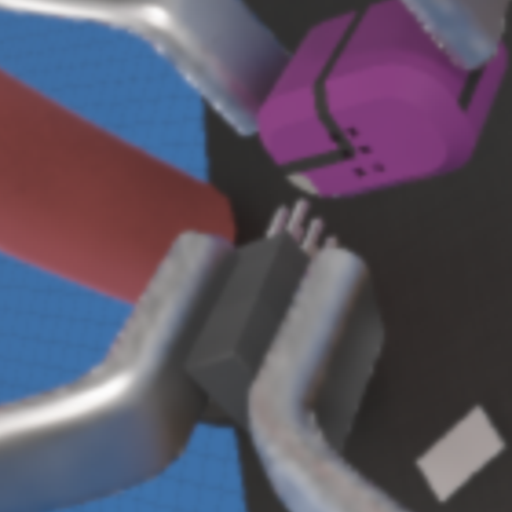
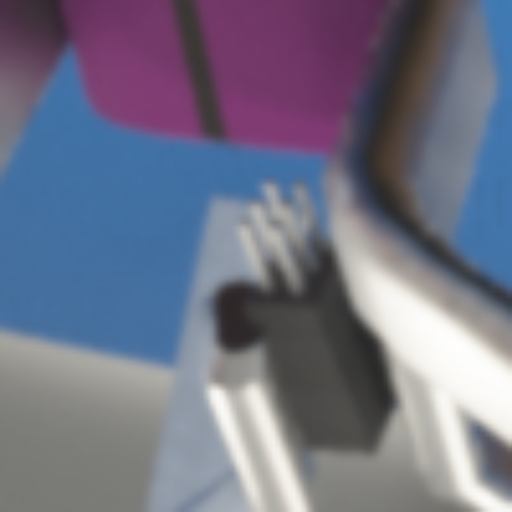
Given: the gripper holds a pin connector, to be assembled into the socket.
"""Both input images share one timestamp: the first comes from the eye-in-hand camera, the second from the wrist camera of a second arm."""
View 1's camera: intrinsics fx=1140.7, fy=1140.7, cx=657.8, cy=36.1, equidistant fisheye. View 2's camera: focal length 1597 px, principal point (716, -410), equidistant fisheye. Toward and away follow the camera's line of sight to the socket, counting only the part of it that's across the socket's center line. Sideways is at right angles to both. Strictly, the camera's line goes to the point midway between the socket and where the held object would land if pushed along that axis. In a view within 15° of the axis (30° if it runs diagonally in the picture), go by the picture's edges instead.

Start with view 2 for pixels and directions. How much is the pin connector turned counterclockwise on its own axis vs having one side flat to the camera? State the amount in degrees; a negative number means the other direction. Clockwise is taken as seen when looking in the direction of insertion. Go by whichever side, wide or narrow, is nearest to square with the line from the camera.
+35
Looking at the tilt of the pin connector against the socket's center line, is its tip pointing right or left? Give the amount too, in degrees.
6° left
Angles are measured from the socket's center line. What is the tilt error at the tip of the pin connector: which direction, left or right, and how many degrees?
Left, 6°
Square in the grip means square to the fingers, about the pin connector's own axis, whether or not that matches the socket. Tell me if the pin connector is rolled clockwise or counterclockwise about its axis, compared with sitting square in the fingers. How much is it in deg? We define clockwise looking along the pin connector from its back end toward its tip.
26° counterclockwise
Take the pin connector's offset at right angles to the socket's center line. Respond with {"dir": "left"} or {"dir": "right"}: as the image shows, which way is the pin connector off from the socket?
{"dir": "left"}
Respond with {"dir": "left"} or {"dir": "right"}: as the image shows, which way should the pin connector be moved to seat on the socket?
{"dir": "right"}
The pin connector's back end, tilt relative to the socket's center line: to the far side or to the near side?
Near side
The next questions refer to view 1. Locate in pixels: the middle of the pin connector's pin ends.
(308, 225)
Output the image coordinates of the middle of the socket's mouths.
(356, 153)
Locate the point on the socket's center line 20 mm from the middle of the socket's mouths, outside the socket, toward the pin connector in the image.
(286, 294)
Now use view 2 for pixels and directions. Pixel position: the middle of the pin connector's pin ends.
(272, 202)
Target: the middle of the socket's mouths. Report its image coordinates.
(268, 95)
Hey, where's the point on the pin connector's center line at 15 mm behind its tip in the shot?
(329, 348)
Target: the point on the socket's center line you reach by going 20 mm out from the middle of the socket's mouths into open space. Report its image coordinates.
(313, 294)
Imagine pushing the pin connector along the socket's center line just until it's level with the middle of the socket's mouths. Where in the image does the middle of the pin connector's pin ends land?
(247, 93)
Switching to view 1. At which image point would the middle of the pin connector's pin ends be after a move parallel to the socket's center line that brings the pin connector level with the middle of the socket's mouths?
(344, 156)
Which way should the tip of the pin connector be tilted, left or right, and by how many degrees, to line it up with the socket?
Right, 3 degrees
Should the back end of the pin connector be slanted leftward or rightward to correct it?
It should be slanted leftward.
